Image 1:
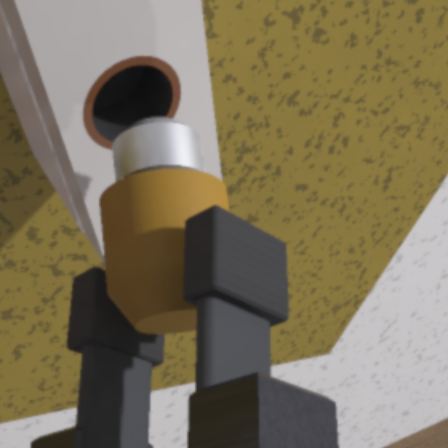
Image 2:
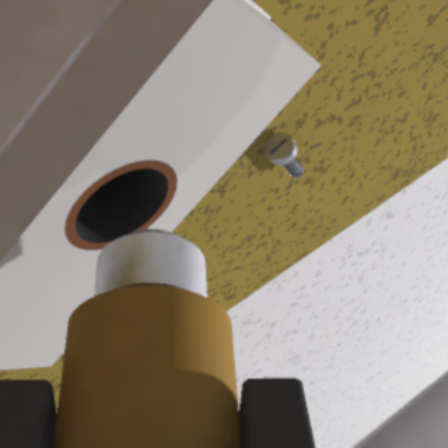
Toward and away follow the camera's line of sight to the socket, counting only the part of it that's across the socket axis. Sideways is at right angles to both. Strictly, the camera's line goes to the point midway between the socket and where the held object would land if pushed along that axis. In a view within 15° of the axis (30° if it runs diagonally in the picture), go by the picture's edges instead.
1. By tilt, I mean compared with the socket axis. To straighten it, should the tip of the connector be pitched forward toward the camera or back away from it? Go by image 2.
The tip should be pitched forward toward the camera.
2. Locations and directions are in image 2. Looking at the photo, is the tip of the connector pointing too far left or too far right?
It's pointing too far right.
